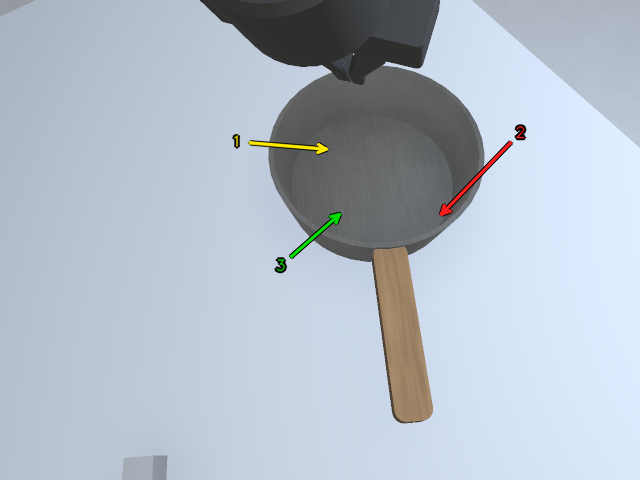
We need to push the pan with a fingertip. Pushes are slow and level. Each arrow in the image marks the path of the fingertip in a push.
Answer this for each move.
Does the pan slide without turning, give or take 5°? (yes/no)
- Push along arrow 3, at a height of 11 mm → yes
